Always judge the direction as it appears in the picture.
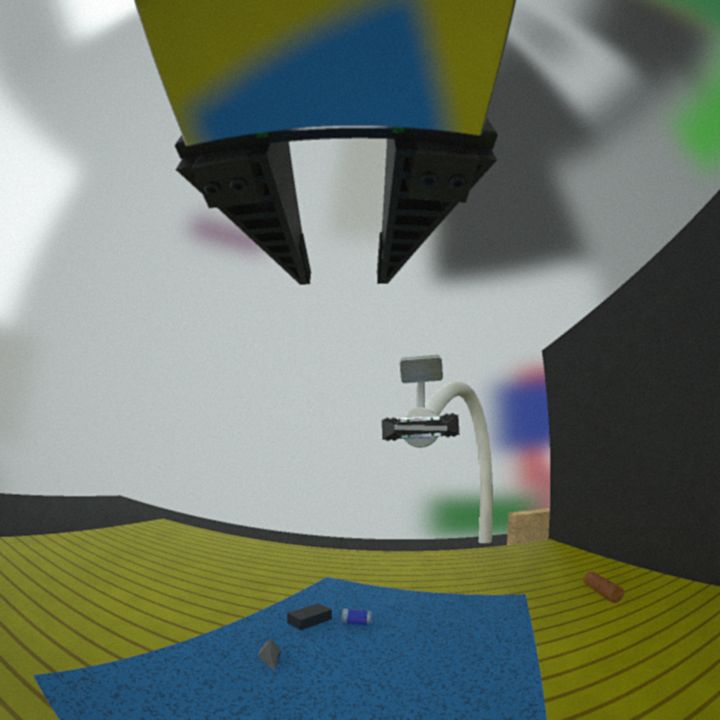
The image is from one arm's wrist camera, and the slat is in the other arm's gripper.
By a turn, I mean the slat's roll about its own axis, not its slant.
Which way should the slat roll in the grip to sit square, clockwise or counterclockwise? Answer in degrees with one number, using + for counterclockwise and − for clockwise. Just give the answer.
5
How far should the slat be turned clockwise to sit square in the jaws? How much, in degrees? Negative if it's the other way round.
-5
